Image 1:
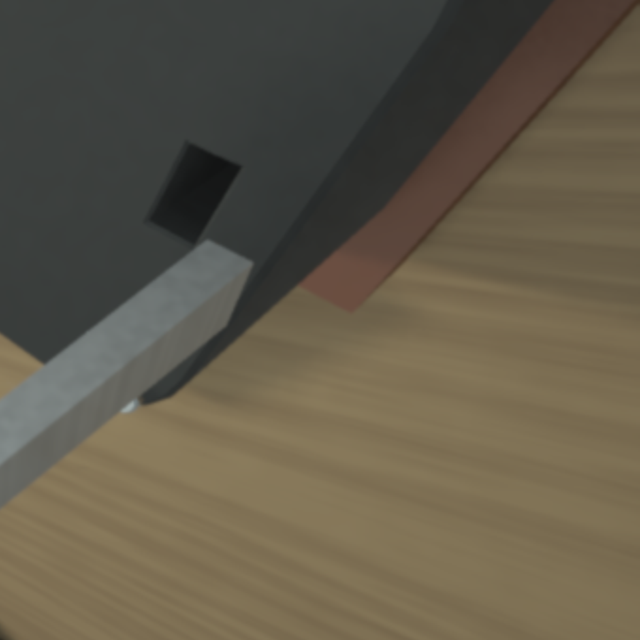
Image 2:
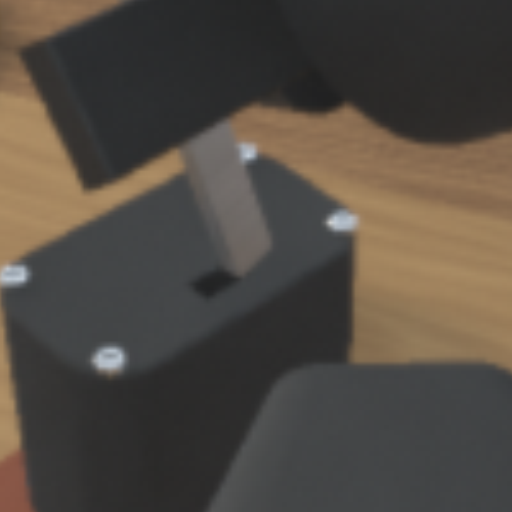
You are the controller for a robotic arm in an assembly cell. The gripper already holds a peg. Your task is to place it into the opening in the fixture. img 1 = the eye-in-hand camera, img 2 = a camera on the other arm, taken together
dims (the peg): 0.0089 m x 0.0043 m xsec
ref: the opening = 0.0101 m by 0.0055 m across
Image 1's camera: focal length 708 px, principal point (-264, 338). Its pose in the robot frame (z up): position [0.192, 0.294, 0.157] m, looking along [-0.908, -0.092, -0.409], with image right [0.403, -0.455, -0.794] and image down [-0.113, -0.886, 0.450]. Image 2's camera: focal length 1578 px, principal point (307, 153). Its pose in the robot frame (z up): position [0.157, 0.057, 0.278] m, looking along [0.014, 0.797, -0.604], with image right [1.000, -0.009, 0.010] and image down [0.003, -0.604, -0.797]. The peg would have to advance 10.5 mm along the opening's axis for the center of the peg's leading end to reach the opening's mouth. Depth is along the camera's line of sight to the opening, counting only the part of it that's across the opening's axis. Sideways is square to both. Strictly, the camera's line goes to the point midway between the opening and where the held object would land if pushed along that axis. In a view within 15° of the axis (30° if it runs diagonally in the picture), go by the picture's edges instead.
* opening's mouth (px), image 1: (190, 197)
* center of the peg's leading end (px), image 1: (220, 281)
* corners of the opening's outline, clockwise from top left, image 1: (187, 144), (240, 168), (193, 246), (146, 222)
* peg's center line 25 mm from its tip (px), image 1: (24, 436)
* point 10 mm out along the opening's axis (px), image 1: (137, 233)
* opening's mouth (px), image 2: (218, 278)
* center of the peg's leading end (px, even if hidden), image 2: (248, 258)
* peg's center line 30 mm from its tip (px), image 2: (205, 140)
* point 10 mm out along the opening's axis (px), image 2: (216, 237)
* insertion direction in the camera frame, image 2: [-0.01, 0.80, 0.60]
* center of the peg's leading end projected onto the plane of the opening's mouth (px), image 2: (249, 301)
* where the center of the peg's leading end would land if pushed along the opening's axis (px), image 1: (274, 237)

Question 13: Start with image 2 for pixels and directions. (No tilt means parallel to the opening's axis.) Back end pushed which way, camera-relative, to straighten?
Away from the camera.

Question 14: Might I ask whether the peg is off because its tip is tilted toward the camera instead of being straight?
No

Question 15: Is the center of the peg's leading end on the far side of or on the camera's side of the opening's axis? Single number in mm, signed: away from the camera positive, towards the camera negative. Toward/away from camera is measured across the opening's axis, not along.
-6.6

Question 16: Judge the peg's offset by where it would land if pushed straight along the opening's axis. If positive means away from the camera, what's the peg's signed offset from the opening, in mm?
-6.6 mm

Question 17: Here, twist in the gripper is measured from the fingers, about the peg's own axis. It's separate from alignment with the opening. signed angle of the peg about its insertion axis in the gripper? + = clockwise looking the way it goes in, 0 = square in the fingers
+6°

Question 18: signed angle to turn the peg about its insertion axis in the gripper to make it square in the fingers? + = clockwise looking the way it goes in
-6°

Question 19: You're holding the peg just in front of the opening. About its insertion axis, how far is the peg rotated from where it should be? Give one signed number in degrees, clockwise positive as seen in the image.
-5°

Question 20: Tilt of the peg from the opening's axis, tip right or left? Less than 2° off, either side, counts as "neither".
right

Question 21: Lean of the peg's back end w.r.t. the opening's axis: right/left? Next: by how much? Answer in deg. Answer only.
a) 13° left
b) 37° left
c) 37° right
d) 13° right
a

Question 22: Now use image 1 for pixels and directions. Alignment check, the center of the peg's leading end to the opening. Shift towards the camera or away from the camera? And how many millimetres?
away, 3.0 mm
